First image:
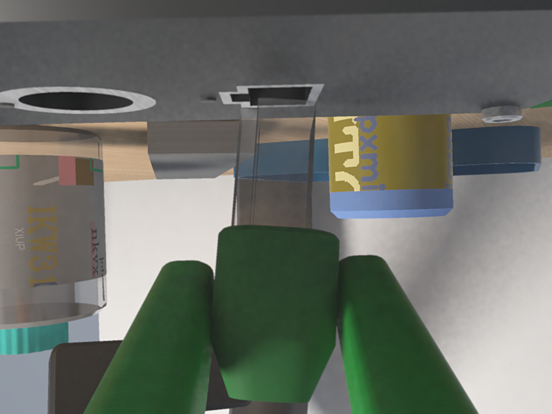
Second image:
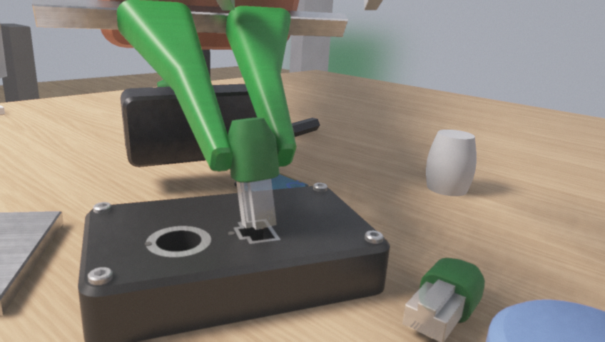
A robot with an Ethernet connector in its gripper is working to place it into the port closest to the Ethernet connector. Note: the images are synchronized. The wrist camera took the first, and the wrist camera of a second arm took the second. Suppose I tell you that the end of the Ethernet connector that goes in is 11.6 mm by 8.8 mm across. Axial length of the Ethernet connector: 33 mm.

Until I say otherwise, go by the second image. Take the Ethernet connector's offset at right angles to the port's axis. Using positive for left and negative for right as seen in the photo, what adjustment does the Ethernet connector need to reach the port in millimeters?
+0.8 mm

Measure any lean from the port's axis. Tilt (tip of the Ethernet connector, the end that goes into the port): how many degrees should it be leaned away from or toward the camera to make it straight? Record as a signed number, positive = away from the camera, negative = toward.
10°

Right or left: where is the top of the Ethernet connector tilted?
left

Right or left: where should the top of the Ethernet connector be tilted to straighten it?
right
